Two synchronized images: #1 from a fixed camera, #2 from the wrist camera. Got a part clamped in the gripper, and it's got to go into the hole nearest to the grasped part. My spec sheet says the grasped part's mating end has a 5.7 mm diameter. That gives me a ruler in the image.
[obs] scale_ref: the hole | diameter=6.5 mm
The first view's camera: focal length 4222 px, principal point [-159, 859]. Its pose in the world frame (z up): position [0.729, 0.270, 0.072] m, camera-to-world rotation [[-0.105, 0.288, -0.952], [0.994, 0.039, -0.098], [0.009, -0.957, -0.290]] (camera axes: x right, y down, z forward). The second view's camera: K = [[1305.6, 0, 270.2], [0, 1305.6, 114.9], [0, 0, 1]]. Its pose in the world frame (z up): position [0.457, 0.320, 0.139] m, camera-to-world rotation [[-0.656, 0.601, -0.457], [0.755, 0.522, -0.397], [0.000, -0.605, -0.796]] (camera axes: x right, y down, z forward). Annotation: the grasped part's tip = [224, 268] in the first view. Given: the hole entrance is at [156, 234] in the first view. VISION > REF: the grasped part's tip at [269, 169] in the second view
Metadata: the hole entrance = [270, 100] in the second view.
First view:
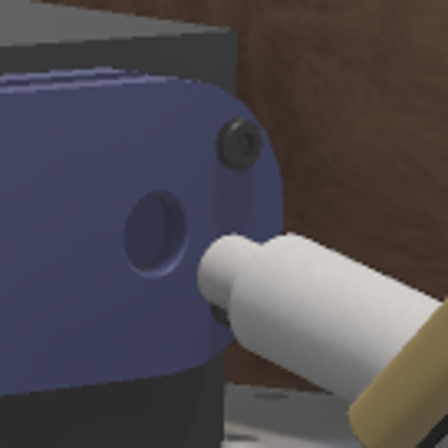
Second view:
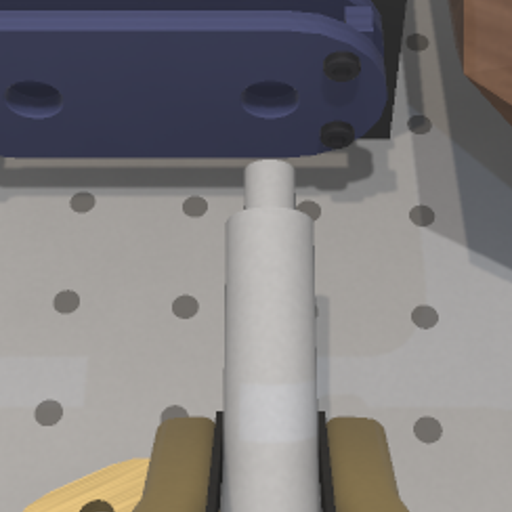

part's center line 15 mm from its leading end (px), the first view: [347, 328]
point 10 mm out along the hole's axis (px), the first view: [236, 250]
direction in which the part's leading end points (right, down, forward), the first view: [-0.57, -0.41, 0.72]
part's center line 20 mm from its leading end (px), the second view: [270, 342]
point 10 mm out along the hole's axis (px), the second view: [270, 171]
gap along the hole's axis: 9 mm
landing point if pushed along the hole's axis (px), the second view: [269, 108]
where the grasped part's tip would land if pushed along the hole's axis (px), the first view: [155, 254]

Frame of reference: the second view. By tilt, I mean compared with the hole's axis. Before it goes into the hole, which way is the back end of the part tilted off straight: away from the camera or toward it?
The back end is tilted 10° away from the camera.

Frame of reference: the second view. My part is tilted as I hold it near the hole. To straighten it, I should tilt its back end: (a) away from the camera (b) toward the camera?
b

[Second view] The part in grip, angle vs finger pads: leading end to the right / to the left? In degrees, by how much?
0°

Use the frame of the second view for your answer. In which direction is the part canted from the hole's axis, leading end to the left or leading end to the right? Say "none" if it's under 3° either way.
none

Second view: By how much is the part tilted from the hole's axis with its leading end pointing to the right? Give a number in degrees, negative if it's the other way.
0

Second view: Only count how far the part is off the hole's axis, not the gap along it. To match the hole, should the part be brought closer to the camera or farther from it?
Closer

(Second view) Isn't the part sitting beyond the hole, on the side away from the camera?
Yes

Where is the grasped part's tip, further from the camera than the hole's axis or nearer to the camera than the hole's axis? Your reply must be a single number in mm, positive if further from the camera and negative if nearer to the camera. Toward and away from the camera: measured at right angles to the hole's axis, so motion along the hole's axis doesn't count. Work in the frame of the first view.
0

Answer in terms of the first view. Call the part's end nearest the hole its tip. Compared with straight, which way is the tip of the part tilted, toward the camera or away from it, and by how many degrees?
Toward the camera, 3°

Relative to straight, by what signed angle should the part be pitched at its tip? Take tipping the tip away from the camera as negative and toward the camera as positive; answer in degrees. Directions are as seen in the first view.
-3°

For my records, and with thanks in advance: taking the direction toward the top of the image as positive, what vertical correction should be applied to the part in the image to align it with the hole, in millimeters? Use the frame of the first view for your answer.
+2 mm

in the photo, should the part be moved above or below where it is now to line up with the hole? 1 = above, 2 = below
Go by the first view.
1
